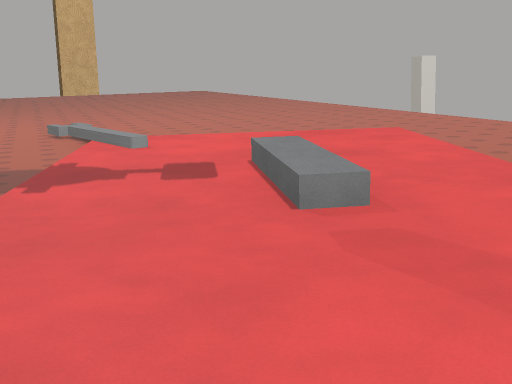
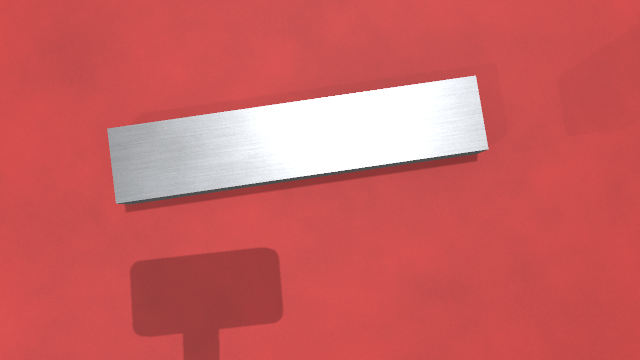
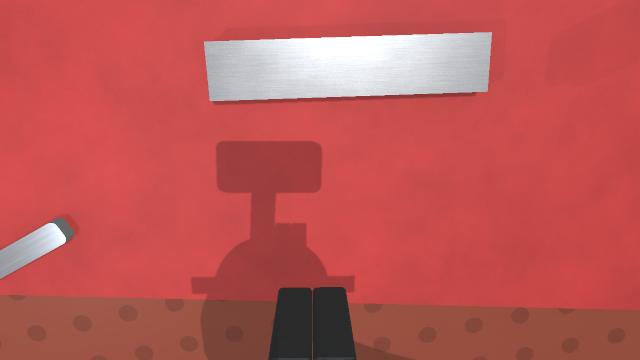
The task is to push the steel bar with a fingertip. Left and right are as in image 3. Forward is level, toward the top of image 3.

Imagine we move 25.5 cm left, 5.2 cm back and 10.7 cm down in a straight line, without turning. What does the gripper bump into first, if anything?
Nothing
